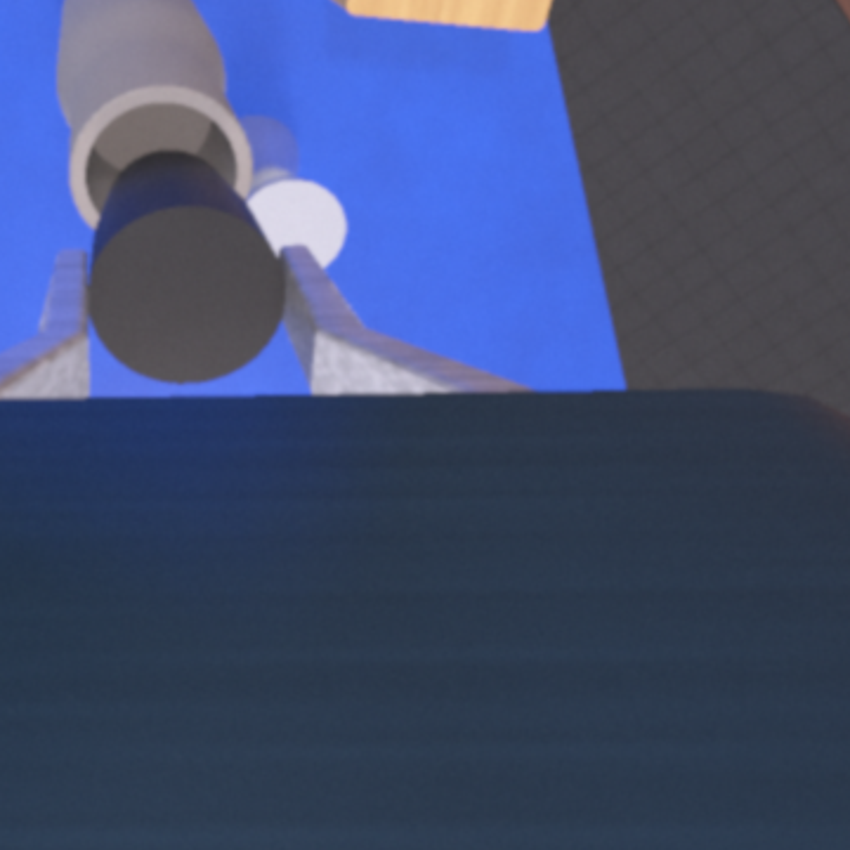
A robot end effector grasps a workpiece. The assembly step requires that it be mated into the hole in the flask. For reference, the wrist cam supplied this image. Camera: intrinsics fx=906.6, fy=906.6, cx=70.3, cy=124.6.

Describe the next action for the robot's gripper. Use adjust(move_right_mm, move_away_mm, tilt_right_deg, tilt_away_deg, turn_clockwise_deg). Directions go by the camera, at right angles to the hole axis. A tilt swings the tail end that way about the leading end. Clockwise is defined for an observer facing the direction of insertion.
adjust(0.0, -4.9, 0, 1, 0)
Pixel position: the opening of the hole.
(161, 174)
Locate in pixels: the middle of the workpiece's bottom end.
(167, 206)
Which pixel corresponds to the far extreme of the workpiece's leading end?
(179, 259)
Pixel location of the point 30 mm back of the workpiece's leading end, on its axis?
(185, 294)
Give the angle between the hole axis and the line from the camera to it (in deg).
23°
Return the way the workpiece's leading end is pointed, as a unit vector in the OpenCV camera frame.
[0.02, -0.30, 0.95]
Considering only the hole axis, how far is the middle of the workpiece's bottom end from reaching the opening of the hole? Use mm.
2.1 mm
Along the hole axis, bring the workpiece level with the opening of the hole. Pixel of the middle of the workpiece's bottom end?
(166, 201)
